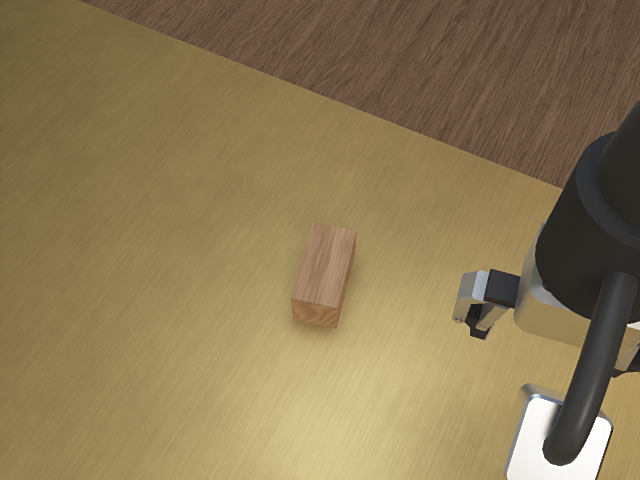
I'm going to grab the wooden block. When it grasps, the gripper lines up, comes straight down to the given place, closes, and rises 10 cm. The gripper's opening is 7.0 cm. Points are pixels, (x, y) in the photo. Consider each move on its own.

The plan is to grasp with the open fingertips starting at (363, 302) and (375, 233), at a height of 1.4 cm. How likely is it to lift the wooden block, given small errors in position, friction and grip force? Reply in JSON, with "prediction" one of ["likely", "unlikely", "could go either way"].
{"prediction": "unlikely"}

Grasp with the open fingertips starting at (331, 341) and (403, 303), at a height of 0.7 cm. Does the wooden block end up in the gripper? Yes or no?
No

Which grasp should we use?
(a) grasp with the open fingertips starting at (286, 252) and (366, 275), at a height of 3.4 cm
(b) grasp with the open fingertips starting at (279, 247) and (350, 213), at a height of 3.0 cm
(a)

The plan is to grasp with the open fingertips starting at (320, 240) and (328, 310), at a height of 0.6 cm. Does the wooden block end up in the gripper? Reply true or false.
false

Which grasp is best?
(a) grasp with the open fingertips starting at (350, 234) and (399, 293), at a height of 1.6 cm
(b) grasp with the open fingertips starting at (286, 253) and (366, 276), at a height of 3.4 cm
(b)

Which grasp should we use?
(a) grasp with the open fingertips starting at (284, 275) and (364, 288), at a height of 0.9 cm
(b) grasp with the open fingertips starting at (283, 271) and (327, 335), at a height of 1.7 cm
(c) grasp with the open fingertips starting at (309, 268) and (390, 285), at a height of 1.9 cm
(a)
